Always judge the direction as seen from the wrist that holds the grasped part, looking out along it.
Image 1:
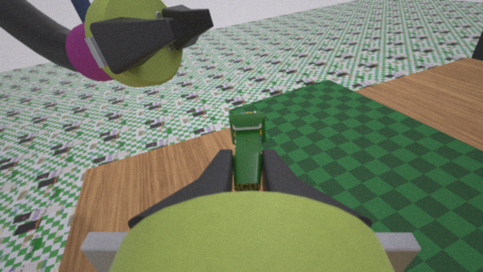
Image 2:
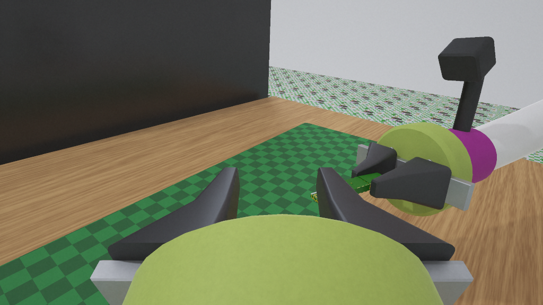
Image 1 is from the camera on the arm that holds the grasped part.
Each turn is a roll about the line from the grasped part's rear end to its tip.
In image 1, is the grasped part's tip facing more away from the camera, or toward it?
Away
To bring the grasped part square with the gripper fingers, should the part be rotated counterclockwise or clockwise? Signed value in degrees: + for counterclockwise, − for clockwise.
-5
